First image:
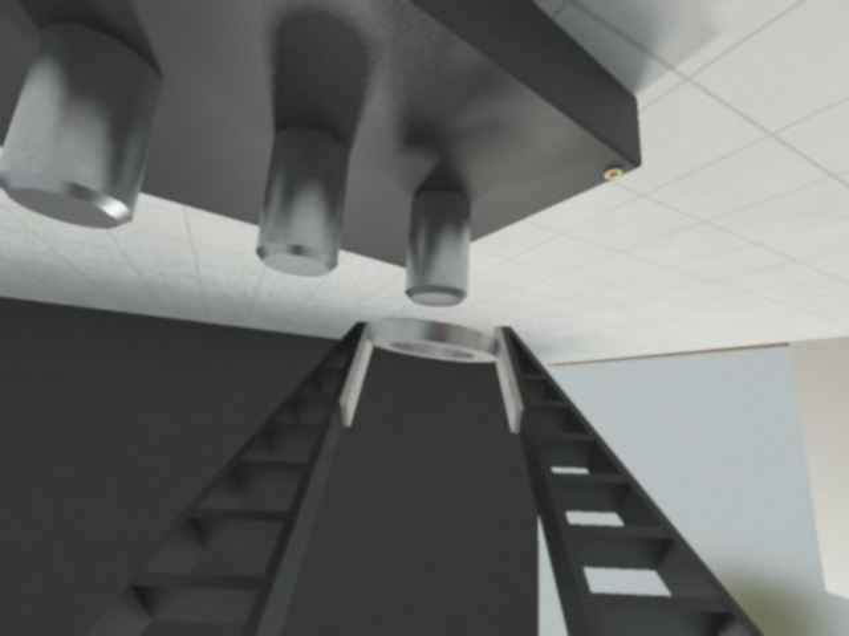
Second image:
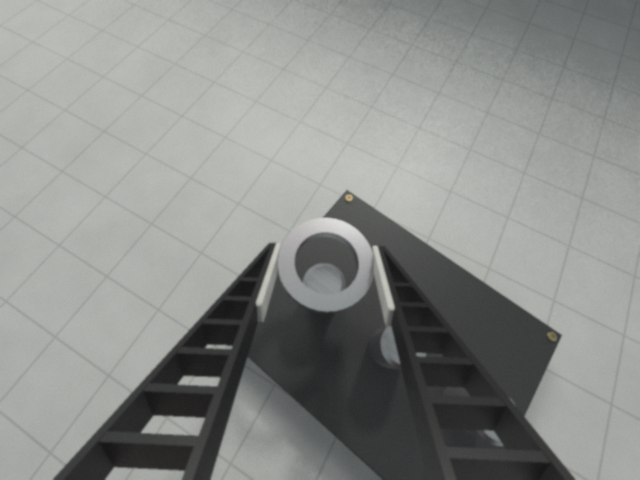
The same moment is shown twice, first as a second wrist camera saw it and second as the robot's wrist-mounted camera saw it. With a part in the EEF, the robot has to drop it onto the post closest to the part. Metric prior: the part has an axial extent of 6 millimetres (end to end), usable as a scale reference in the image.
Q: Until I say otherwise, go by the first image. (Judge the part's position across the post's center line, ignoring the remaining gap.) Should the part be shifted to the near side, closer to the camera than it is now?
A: Yes

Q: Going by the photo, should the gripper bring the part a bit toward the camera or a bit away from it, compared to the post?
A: A bit toward the camera, 6 mm.

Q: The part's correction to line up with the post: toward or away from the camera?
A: Toward

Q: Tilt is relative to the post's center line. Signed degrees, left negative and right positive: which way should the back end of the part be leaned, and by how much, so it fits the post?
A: +5°

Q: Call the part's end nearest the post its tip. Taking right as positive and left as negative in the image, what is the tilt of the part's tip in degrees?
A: 5°

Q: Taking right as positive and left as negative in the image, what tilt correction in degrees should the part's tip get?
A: -5°
